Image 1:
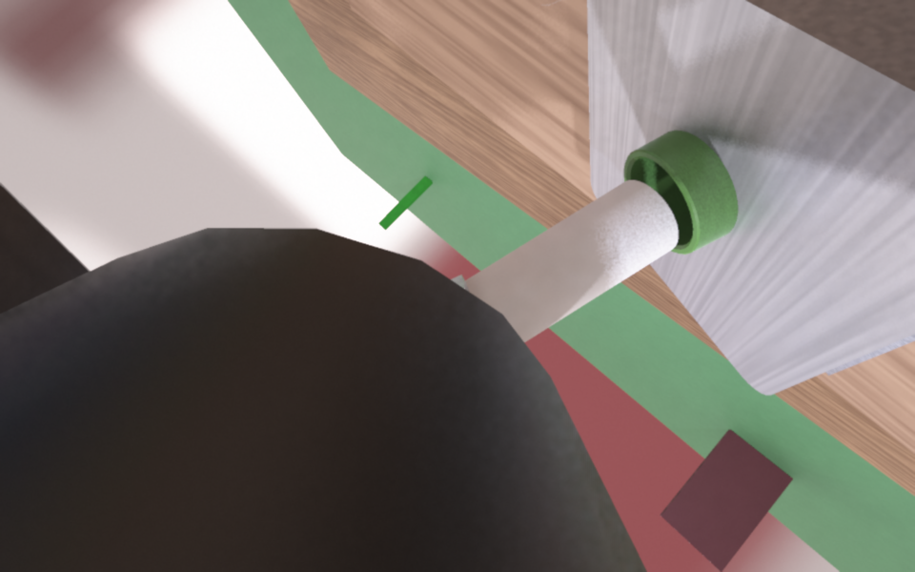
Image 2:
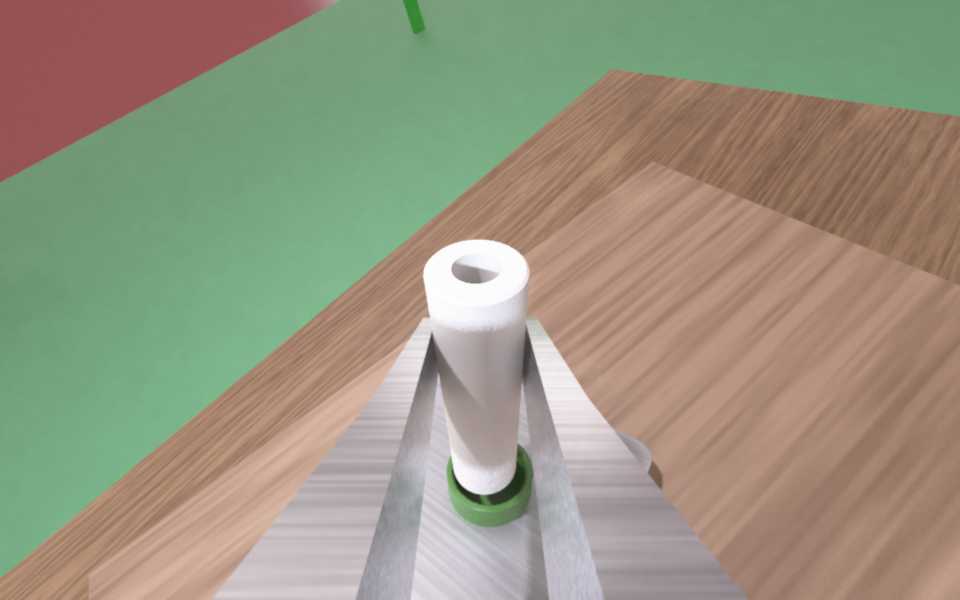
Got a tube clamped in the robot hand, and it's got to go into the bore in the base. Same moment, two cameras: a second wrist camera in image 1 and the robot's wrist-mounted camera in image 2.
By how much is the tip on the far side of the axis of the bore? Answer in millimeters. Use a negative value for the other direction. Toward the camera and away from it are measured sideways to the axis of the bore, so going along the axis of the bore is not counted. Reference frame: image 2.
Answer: -0.1
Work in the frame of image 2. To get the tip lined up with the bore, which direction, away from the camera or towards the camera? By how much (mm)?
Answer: away, 0.1 mm
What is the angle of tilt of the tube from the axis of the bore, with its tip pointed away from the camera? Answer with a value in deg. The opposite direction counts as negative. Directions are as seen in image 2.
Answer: 8.3
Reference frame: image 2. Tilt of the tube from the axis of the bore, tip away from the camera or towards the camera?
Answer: away
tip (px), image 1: [645, 216]
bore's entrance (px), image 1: [656, 204]
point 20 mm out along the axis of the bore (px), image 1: [583, 242]
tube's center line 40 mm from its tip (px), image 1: [510, 301]
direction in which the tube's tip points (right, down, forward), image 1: [0.85, -0.53, 0.04]
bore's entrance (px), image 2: [489, 468]
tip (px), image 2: [484, 462]
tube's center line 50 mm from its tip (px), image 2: [480, 365]
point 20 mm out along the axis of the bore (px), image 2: [489, 429]
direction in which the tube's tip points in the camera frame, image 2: [0.03, 0.74, 0.67]
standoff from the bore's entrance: 3.5 mm
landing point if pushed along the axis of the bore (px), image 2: [484, 468]
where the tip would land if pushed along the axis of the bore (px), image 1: [658, 209]
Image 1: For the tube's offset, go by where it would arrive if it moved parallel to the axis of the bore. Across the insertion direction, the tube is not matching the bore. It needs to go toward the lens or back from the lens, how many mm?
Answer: Toward the lens, 0.7 mm.
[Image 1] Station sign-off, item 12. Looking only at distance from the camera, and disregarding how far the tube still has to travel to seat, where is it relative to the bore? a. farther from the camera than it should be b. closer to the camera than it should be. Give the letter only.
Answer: a
